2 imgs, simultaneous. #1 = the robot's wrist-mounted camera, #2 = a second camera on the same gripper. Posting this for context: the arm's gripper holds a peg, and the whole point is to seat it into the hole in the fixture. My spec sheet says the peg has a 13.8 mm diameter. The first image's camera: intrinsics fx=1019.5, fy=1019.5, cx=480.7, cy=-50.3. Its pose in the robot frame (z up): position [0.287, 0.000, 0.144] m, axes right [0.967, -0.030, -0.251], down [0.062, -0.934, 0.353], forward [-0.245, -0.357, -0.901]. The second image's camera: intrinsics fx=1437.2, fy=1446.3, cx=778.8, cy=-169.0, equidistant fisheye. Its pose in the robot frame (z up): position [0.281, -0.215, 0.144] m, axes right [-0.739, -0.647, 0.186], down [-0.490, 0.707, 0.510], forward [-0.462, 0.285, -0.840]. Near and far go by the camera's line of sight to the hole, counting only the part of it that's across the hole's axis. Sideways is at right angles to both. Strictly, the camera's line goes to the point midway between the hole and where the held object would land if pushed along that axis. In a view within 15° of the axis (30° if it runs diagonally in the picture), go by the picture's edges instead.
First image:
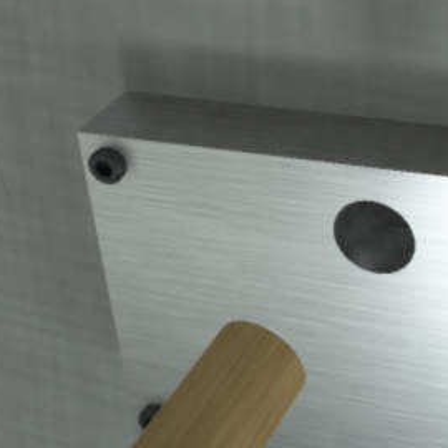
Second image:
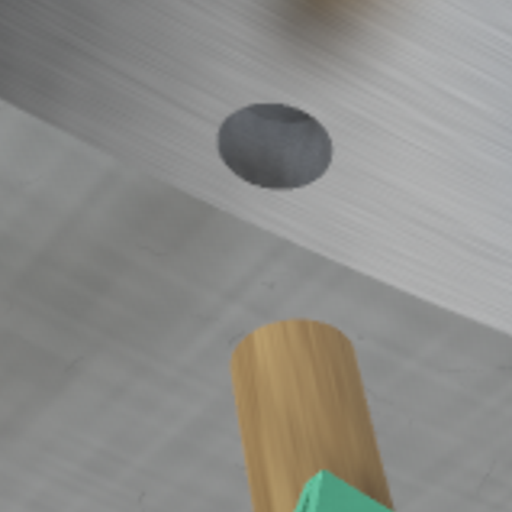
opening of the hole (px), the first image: [374, 237]
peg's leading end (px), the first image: [262, 358]
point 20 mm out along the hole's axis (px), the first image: [326, 321]
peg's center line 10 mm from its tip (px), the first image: [219, 418]
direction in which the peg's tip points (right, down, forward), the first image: [0.38, -0.47, 0.80]
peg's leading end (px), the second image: [293, 362]
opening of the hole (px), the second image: [274, 147]
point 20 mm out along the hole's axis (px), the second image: [261, 270]
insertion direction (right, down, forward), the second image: [-0.19, -0.51, 0.84]
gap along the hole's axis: 29.9 mm
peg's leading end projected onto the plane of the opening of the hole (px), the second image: [307, 170]
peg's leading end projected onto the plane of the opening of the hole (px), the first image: [343, 228]

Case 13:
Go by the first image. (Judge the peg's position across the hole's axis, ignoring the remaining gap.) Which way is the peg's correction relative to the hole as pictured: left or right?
Right

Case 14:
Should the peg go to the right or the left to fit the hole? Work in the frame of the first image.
It should go to the right.

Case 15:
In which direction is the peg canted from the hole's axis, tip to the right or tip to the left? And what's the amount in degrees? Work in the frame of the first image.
right, 3°

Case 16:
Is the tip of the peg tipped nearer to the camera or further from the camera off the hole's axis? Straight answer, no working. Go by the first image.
nearer

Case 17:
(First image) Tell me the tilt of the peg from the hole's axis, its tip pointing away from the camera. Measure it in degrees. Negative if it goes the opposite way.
-11

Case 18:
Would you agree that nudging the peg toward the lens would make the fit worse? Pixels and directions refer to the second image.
No

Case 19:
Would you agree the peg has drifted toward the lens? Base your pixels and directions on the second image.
No
